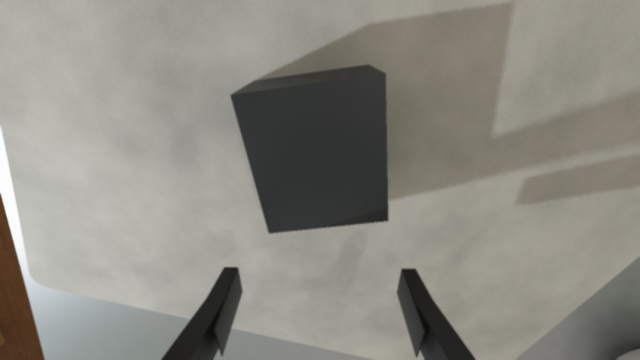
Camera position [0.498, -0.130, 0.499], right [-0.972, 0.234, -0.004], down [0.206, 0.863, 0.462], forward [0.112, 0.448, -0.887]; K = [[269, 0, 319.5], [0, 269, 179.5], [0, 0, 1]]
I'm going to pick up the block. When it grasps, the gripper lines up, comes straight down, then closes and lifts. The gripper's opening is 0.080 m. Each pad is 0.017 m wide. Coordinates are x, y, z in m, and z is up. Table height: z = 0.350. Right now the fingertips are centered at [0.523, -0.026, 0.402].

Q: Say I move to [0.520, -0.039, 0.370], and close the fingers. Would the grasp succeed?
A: No.

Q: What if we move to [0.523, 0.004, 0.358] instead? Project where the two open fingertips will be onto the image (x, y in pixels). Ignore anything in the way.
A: [272, 258] and [386, 259]

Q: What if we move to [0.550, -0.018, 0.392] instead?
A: [206, 281] and [348, 282]
